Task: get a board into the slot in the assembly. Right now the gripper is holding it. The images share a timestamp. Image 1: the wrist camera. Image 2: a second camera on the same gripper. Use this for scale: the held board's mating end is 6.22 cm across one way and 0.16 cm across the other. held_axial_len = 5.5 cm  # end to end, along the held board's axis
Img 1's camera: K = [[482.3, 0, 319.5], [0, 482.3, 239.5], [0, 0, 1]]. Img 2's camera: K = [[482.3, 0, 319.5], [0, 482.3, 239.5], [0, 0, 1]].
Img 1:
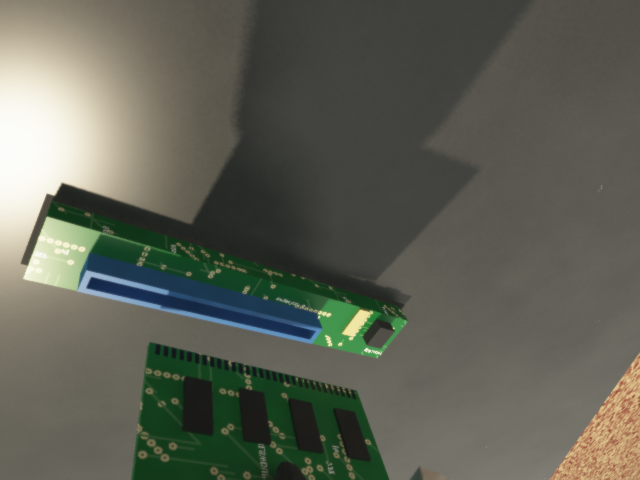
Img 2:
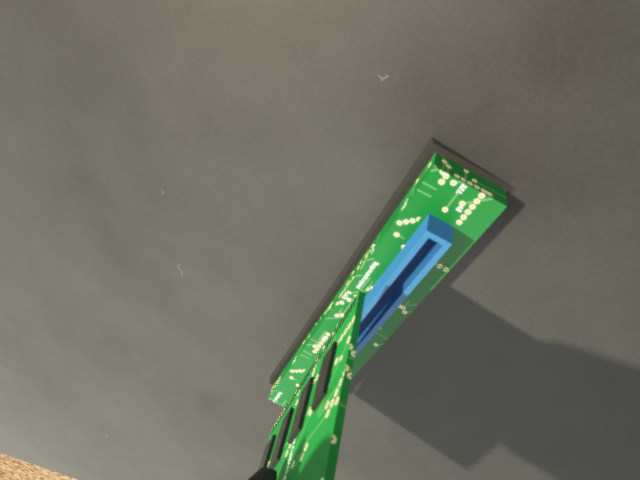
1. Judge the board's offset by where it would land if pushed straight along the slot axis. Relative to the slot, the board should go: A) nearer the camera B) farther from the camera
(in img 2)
A

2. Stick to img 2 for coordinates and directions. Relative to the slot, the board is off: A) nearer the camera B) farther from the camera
B

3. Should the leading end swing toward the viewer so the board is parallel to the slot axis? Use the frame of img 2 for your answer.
Yes

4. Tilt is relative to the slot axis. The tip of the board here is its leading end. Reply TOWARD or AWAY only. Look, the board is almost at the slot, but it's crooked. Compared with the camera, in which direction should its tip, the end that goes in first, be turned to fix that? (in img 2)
TOWARD

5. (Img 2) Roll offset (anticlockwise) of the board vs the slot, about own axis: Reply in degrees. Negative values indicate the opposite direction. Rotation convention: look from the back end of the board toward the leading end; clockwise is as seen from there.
2

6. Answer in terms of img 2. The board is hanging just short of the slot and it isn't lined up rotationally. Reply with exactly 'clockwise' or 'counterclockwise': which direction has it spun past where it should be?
counterclockwise

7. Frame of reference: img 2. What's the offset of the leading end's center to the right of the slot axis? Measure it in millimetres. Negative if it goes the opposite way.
-11.2

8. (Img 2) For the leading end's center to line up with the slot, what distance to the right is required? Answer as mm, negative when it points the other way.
11.2

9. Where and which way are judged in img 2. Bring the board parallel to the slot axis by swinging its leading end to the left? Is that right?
No

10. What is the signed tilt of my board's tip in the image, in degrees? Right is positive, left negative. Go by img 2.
-4°
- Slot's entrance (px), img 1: (214, 312)
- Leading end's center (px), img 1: (262, 370)
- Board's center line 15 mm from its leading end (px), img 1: (269, 414)
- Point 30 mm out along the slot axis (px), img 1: (230, 405)
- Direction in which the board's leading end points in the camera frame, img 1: [-0.21, -0.50, 0.84]
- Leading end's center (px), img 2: (313, 368)
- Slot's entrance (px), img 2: (370, 320)
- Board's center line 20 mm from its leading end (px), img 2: (296, 430)
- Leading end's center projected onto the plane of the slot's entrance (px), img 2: (322, 340)
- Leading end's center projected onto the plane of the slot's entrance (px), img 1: (255, 342)
